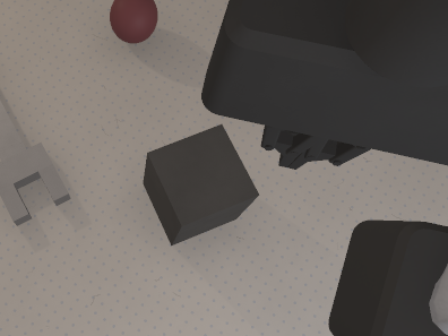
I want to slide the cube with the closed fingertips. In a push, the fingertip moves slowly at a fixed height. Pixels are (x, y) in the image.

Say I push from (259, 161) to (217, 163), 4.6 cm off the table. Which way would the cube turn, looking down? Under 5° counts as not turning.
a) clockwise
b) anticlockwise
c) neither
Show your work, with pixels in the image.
In the image, it goes mostly left.
The center of mass is at (195, 188). Projected to the push's height, it's at (198, 182).
The push's line passes above the center of mass.
Pushing left, above the center of mass, turns it counterclockwise.
Answer: b
